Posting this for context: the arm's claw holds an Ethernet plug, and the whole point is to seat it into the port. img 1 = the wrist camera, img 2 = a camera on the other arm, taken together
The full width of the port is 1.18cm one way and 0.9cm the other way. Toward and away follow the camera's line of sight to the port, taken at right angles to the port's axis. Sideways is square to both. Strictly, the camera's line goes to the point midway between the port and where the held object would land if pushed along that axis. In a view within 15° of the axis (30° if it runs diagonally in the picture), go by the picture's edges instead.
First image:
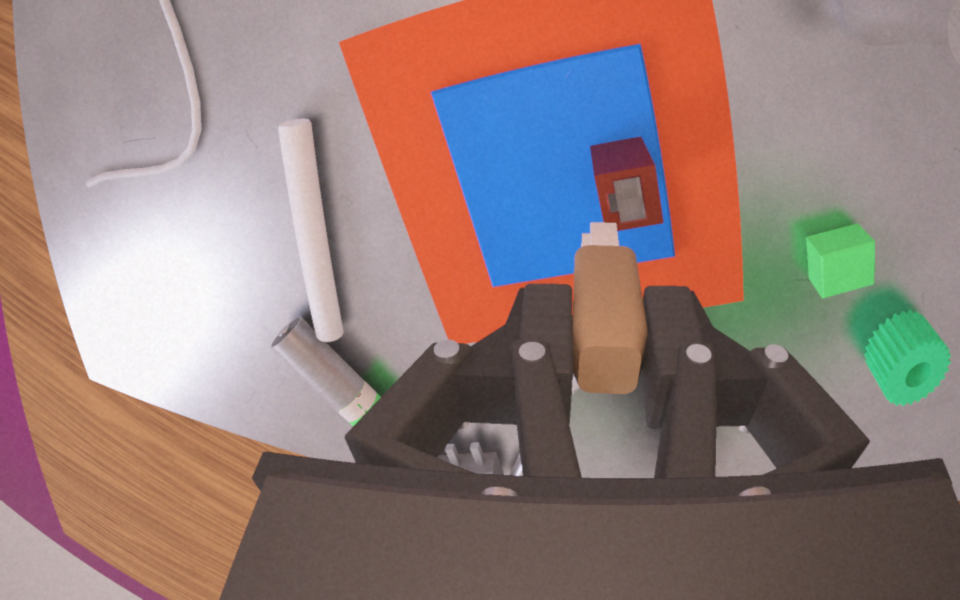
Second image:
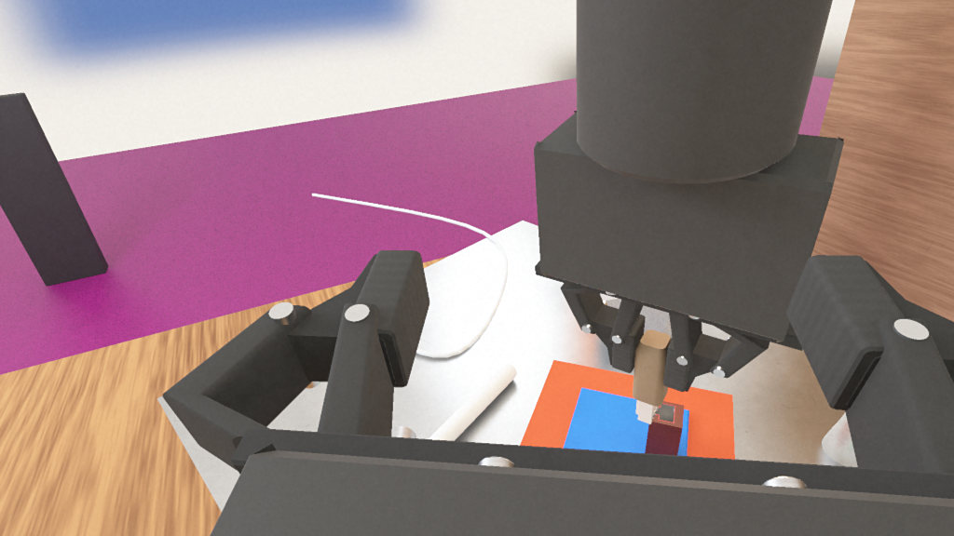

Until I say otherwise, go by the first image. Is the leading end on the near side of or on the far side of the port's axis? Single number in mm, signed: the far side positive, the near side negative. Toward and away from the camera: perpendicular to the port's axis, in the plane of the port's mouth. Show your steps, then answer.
The first image: leading end at (602, 241), port at (629, 199)
The second image: leading end at (647, 414), port at (667, 412)
Let g be the gap along the axis, d the offset away from the first image's camera, and s the offset to the right in the first image
s ≈ -9.2 mm
In the first image it looks 8.8 mm out along the axis: 0.39 g + 0.92 d + 0.08 s = 8.8
In the second image it looks -3.1 mm out along the axis: 0.72 g - 0.69 d + 0.03 s = -3.1
Solving: g = 4.3 mm, d = 8.6 mm
Answer: 8.6
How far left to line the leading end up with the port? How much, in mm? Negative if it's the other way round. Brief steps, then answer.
Leading end at (602, 241), port at (629, 199)
Gap along the axis ≈ 4.3 mm
Pushed straight in, it lands at (601, 234)
Its miss has a component of 34.3 px left
Scale that way ≈ 3.71 px/mm
Offset = 34.3 / 3.71 = 9.2 mm
Answer: -9.2
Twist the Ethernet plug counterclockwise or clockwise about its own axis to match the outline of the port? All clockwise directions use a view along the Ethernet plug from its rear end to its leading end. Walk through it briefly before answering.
Across its leading end, its midline runs from (585, 241) to (619, 242)
Matched to the port, that would run from (586, 244) to (618, 239)
So it's rolled about 12° clockwise
Answer: counterclockwise
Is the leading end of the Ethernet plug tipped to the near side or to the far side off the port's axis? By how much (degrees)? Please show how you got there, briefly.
If it were straight, the Ethernet plug would be seen about 27° from end-on
It's seen about 29° from end-on
Its rear end leans 29 - 27 = 2° to the far side, so its leading end points to the near side
Answer: near side, 2 degrees
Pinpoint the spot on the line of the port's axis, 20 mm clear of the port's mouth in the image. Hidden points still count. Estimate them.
(638, 232)
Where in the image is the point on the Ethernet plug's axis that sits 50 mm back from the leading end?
(609, 371)
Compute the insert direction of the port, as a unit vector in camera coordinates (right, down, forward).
[0.15, -0.54, 0.83]
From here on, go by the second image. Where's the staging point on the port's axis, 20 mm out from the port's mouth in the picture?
(671, 384)
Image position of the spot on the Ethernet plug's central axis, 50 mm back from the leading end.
(655, 339)
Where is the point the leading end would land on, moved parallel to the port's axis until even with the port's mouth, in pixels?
(647, 420)
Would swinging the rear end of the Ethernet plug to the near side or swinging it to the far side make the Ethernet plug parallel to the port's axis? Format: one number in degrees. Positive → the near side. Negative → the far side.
-2
